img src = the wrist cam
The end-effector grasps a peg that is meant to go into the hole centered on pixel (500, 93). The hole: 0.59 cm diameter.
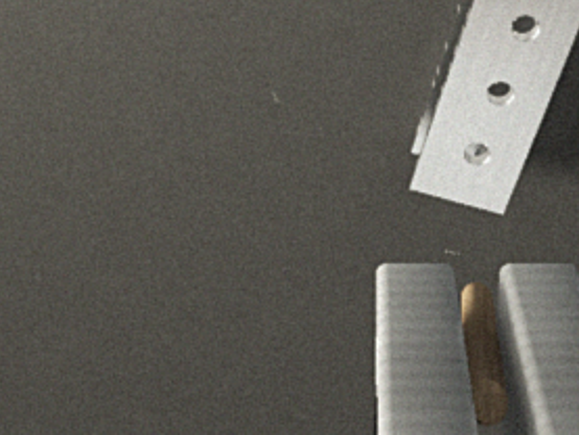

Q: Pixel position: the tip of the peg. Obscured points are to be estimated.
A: (477, 297)
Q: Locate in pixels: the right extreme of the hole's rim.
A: (512, 92)
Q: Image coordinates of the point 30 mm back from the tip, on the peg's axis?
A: (485, 395)
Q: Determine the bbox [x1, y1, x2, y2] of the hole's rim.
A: [487, 82, 512, 104]
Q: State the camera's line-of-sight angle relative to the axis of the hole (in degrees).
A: 32°
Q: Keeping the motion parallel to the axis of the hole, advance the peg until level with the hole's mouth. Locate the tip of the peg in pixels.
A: (461, 88)
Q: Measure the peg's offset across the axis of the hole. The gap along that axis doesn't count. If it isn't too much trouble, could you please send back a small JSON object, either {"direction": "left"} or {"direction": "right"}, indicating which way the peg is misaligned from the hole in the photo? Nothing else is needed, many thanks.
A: {"direction": "left"}
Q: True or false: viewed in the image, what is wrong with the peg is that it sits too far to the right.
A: False
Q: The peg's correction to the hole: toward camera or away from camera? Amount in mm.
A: Away from camera, 2.5 mm.
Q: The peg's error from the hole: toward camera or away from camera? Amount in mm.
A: Toward camera, 2.5 mm.
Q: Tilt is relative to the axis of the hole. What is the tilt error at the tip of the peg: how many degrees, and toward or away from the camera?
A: 27° away from the camera
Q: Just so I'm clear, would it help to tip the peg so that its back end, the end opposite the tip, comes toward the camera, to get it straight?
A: No
